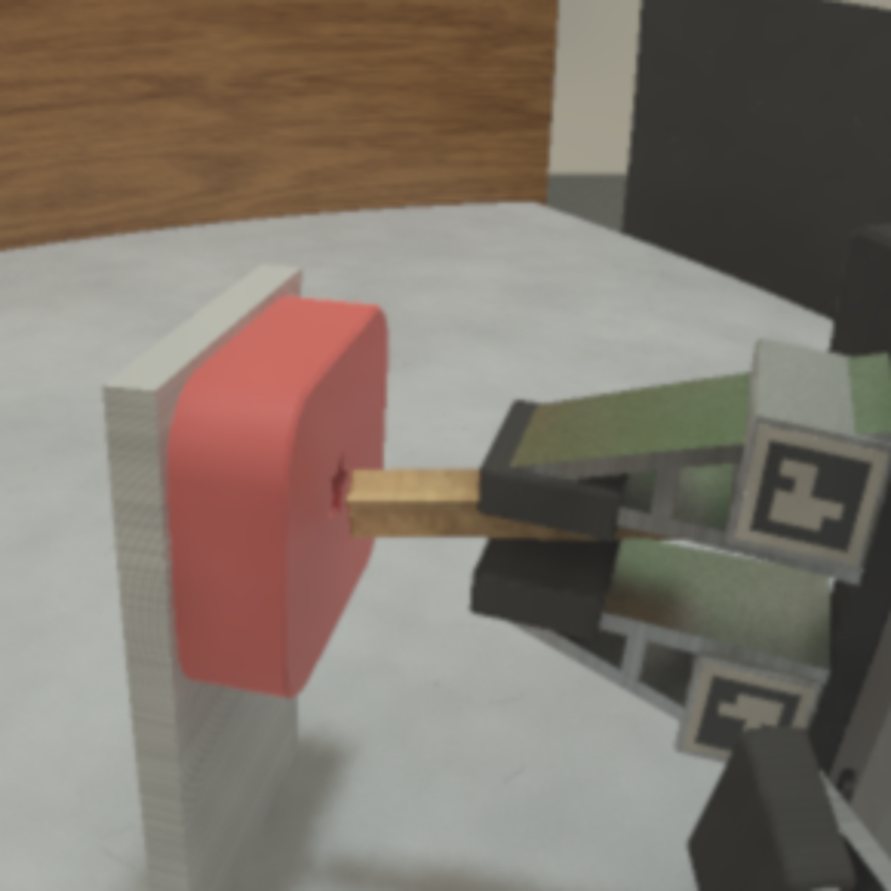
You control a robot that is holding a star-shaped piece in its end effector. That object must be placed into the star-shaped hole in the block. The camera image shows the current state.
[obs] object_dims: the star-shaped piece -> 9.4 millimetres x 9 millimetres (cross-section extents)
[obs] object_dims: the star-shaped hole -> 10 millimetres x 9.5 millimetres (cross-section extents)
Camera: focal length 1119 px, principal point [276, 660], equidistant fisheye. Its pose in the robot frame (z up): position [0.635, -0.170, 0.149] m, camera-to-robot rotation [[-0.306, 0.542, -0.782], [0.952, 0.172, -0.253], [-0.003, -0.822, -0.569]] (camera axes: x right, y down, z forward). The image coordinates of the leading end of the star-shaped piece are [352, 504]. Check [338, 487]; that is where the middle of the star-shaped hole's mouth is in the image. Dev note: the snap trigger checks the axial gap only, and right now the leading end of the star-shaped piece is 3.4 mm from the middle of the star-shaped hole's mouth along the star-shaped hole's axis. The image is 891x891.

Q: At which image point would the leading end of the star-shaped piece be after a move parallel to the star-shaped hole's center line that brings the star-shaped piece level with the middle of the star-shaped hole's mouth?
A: [329, 501]

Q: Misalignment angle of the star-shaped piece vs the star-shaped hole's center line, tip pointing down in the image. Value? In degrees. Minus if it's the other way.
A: 8.7

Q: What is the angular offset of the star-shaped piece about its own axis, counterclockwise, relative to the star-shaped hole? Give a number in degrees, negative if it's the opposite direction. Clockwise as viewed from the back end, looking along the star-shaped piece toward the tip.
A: 5.3

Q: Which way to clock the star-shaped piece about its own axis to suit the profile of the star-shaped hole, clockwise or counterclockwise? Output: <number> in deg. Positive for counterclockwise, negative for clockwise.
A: -5.3

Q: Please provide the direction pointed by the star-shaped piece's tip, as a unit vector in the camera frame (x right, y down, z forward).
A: [-0.94, -0.03, 0.34]

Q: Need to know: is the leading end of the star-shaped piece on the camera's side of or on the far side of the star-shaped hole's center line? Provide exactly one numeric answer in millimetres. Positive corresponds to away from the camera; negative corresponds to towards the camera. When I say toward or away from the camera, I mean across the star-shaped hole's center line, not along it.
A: -4.4

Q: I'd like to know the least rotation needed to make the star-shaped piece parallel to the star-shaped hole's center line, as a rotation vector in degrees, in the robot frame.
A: [-9, 0, 0]

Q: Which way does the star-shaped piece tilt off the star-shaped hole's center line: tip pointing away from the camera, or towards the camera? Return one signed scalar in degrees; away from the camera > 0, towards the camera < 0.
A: 3.9
